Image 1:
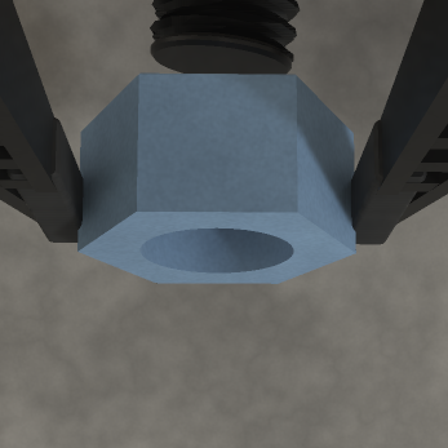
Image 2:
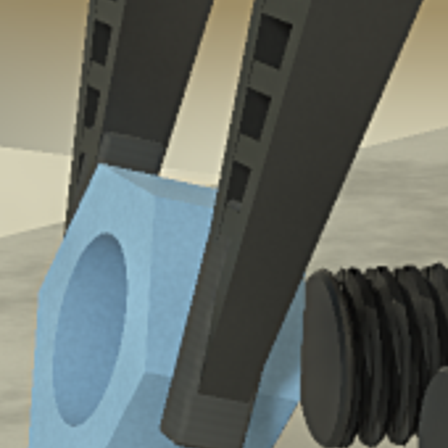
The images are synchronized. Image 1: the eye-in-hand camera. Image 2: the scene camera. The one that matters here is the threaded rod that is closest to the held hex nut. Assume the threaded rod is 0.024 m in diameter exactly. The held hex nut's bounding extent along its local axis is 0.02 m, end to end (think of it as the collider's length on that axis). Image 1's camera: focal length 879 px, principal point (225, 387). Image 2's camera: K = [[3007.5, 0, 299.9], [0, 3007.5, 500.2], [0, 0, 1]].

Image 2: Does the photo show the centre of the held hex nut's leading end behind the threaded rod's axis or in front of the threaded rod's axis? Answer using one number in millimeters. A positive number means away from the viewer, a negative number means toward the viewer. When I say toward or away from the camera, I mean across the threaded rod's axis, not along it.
-0.8
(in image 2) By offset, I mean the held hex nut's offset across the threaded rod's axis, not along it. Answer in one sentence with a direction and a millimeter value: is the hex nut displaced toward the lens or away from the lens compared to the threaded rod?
It is displaced 0.8 mm toward the lens.
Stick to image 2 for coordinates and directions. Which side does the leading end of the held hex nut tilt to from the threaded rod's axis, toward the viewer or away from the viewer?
away
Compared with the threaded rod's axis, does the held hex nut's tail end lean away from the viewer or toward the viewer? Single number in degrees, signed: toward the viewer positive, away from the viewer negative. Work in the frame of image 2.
9.2
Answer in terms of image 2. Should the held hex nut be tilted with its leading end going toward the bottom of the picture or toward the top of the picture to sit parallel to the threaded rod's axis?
up
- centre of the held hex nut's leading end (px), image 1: (217, 130)
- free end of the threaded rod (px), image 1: (220, 64)
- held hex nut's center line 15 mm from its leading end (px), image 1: (217, 219)
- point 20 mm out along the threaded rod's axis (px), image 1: (207, 189)
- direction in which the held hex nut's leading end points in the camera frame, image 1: [0.00, -0.99, 0.14]
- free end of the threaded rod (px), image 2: (317, 359)
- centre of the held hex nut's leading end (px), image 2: (238, 358)
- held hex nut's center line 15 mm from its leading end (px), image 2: (129, 337)
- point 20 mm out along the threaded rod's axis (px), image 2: (164, 367)
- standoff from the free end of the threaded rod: 10.6 mm
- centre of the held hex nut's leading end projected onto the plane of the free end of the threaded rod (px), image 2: (318, 354)
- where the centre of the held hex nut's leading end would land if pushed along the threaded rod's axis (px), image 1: (224, 63)
